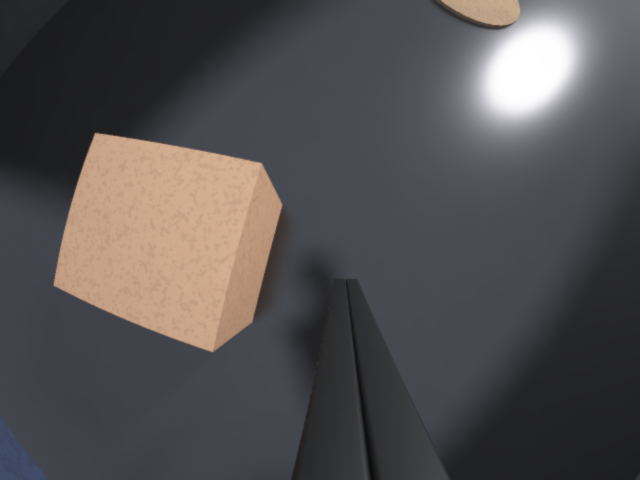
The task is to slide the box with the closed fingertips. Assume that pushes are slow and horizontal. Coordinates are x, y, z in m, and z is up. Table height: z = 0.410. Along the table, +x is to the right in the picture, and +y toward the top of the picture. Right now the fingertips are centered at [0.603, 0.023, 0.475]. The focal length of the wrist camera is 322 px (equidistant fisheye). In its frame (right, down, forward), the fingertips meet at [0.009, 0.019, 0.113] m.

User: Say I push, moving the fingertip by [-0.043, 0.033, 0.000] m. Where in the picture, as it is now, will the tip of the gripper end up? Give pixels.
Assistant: [226, 202]

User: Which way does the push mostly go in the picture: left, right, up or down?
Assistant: left

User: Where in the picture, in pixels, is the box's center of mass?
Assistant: [176, 239]

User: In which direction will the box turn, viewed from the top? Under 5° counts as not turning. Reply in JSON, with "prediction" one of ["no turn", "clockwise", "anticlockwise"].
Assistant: {"prediction": "anticlockwise"}

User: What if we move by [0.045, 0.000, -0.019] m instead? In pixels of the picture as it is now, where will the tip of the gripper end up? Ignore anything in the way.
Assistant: [442, 288]

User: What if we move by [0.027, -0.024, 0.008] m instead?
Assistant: [423, 360]

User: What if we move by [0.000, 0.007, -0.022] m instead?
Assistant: [339, 273]

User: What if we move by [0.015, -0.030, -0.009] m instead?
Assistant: [379, 367]

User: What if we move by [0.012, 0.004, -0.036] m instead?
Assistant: [363, 280]

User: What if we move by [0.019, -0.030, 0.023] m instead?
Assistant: [413, 396]

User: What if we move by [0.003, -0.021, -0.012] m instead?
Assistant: [349, 344]
